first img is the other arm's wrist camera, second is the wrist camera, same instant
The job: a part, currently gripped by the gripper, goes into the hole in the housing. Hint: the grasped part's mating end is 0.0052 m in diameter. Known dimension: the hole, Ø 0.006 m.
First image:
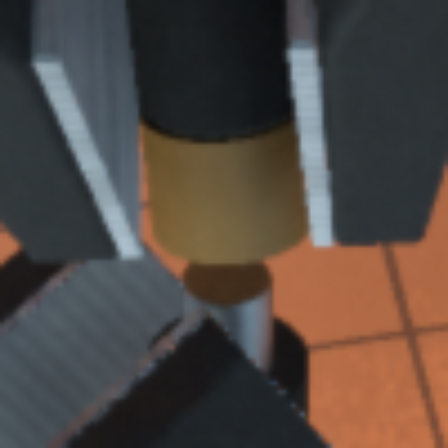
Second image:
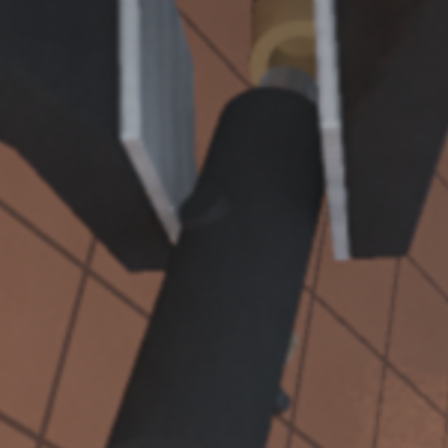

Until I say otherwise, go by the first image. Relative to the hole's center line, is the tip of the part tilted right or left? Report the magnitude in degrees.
right, 4 degrees

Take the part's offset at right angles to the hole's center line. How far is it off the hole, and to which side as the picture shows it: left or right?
1 mm to the left

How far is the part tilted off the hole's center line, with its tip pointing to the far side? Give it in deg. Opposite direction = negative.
-9

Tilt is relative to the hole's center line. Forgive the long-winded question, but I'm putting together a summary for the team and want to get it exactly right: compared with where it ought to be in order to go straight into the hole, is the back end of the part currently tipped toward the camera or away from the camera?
Away

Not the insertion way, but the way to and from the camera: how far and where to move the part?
1 mm closer to the camera

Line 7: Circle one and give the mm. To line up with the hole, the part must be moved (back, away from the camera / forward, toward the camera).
Forward, toward the camera, 1 mm
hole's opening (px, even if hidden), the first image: (233, 223)
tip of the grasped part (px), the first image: (226, 277)
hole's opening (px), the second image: (302, 66)
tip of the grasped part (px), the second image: (289, 91)
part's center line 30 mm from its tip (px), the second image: (213, 356)
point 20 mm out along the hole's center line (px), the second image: (305, 220)
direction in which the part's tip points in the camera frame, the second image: [0.13, -0.71, 0.69]
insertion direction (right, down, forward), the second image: [-0.04, -0.71, 0.71]
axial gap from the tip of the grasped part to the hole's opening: 4 mm
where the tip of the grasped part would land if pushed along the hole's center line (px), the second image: (289, 64)
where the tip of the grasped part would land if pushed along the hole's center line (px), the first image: (221, 216)

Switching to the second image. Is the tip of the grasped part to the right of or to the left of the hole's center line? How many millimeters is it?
left, 1 mm
